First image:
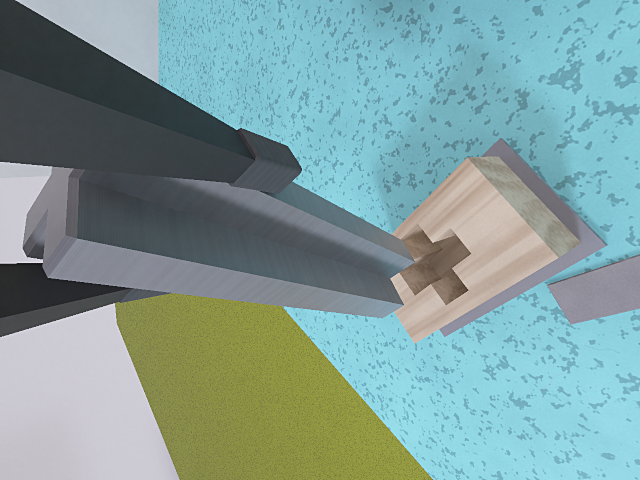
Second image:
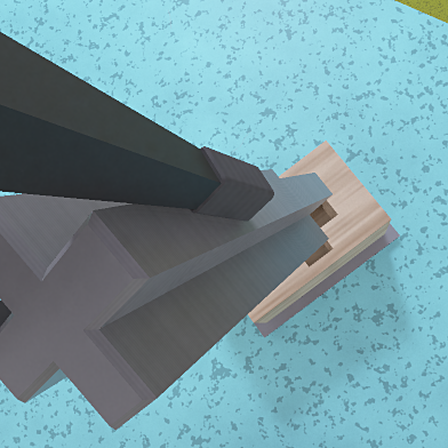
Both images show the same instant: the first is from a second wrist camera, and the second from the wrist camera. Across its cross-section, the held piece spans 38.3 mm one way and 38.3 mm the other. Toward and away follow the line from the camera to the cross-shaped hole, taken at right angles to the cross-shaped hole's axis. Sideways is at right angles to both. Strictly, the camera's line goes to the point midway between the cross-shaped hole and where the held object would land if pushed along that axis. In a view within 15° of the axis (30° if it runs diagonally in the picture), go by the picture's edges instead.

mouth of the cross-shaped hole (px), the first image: (431, 263)
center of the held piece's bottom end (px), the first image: (375, 274)
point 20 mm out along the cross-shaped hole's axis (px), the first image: (409, 272)
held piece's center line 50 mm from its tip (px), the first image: (305, 252)
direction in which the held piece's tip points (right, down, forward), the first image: [0.61, 0.23, 0.76]
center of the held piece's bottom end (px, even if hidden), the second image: (292, 212)
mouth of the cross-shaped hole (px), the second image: (297, 227)
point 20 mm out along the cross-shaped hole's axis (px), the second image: (292, 217)
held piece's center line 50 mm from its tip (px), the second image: (245, 233)
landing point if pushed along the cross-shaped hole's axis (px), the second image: (302, 233)
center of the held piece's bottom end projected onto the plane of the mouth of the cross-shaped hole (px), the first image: (426, 256)

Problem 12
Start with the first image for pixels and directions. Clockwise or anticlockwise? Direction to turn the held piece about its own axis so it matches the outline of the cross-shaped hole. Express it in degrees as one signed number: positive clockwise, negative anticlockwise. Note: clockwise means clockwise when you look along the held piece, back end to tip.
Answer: 0

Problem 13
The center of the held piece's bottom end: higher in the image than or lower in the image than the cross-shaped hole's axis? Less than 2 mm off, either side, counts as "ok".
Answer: higher

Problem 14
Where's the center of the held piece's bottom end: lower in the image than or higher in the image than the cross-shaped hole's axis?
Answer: higher

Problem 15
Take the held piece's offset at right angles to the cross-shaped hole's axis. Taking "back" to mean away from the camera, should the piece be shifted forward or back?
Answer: forward

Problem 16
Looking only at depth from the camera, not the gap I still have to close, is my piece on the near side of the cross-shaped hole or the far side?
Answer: It's on the far side.

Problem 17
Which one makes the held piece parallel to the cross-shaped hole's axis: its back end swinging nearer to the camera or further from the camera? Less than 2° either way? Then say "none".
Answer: further
